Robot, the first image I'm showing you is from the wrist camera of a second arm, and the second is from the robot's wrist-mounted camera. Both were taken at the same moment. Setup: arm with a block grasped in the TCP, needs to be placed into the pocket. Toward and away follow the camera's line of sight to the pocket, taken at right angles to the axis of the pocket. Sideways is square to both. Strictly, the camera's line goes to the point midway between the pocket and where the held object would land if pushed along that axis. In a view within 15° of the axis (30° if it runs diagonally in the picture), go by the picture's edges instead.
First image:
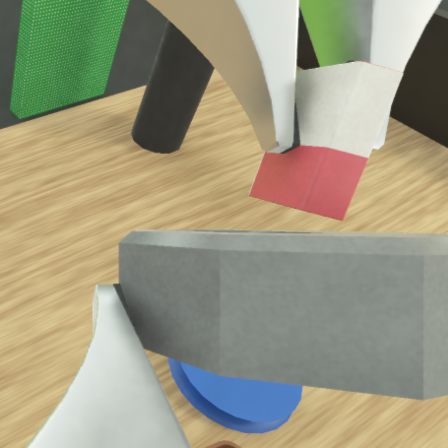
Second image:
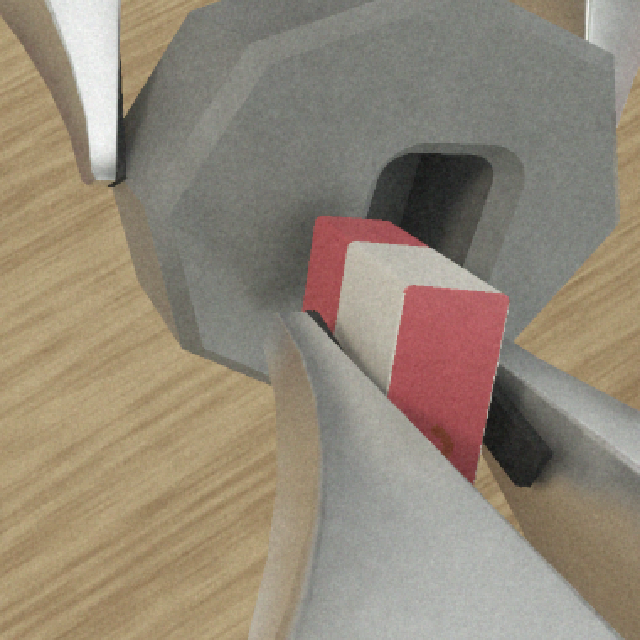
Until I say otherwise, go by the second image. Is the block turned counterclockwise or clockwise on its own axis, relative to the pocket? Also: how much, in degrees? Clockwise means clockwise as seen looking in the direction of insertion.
Counterclockwise, 1°

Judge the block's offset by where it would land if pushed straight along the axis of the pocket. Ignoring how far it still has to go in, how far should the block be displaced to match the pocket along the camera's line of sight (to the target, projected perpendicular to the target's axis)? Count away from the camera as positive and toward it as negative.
+7.1 mm

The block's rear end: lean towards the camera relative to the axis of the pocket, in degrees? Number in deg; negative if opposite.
18

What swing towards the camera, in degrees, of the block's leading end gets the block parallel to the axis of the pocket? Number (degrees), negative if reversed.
18

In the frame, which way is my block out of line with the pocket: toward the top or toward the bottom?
bottom

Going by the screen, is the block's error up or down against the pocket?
The error is down on the screen.

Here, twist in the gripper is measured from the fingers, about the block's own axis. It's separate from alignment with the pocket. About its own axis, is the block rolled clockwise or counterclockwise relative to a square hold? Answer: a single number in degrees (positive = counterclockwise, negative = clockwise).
-1

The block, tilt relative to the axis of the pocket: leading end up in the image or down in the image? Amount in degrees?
0°
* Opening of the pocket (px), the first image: (239, 231)
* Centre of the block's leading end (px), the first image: (291, 207)
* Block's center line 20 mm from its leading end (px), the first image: (332, 100)
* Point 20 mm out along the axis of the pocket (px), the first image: (240, 120)
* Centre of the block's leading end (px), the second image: (342, 293)
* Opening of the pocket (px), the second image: (424, 252)
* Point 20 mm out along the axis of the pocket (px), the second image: (562, 353)
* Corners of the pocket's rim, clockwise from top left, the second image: (396, 158), (515, 161), (451, 338), (342, 335)
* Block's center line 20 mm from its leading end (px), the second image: (415, 365)
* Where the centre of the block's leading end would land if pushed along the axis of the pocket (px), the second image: (321, 273)
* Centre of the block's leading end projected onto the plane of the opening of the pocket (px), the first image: (291, 231)
